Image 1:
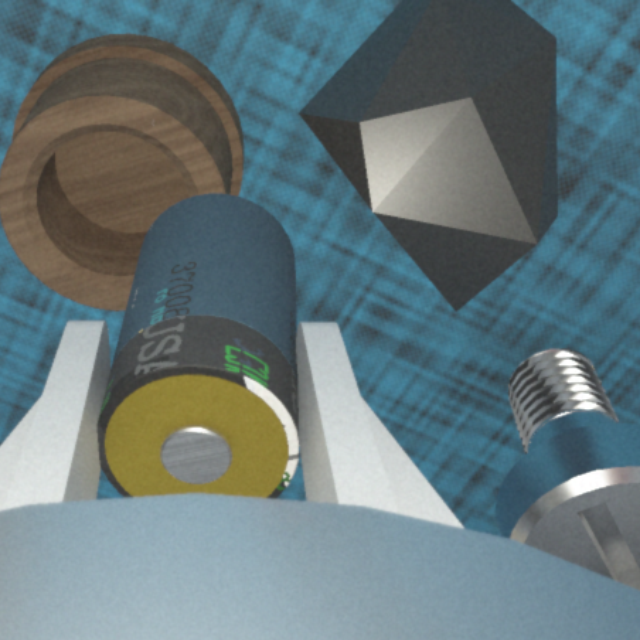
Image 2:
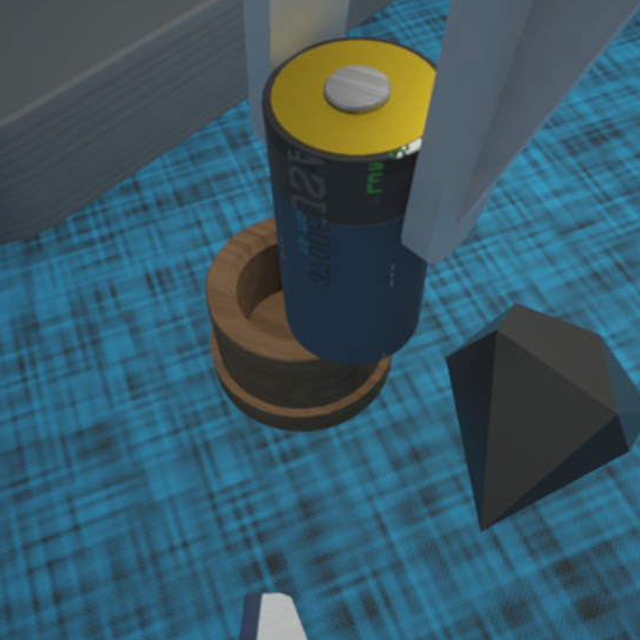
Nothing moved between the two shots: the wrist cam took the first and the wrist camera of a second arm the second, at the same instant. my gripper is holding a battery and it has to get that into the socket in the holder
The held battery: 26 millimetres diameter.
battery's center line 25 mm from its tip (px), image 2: (354, 220)
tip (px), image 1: (217, 265)
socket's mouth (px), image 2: (297, 281)
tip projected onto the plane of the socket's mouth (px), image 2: (351, 341)
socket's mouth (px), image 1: (112, 212)
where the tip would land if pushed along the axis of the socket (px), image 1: (221, 233)

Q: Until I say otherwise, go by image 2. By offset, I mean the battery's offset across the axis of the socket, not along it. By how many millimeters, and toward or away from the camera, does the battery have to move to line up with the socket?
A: 16 mm away from the camera.
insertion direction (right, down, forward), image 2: [0.03, 0.53, 0.85]
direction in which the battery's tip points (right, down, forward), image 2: [0.03, 0.53, 0.85]
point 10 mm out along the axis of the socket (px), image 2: (294, 252)
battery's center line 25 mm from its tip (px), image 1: (208, 345)
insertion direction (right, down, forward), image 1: [0.05, -0.60, 0.80]
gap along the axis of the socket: 12 mm
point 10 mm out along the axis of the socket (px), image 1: (103, 237)
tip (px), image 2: (352, 308)

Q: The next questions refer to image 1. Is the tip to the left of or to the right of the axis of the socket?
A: right
